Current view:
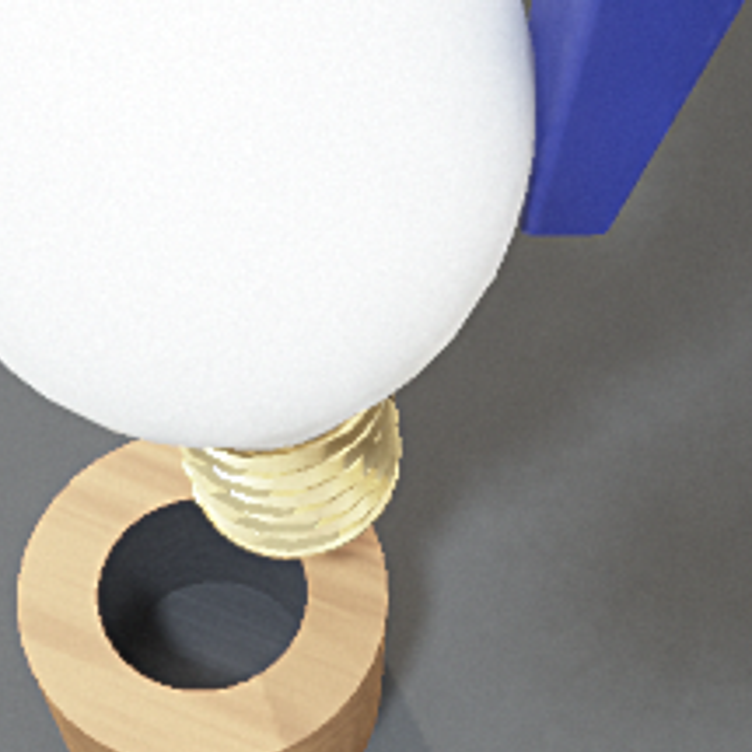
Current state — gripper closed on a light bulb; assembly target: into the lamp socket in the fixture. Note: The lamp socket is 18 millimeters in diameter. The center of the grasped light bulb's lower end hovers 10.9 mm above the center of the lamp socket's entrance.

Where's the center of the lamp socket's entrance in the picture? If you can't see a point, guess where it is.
(202, 592)
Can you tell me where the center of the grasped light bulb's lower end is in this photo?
(297, 469)
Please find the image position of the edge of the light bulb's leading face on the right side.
(393, 454)
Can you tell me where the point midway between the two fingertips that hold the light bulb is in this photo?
(218, 180)
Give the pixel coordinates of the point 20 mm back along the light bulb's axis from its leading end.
(260, 317)
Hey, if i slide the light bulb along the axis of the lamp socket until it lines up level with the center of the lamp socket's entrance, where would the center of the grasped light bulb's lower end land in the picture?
(299, 532)
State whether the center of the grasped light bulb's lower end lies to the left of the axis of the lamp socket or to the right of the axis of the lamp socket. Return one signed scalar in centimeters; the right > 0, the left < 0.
+0.89
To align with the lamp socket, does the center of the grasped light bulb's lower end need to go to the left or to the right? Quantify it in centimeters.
0.89 cm left
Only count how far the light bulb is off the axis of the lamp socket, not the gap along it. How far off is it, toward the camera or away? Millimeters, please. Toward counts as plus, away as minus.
-4.7 mm
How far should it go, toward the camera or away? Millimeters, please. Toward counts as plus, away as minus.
+4.7 mm
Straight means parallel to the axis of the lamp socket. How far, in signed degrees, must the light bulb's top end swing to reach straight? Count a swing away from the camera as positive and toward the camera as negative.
-3°
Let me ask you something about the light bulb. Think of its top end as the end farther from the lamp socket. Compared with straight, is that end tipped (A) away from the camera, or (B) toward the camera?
A
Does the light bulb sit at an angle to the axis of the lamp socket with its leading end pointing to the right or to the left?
Right
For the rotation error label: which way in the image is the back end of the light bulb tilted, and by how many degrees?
Left, 6°
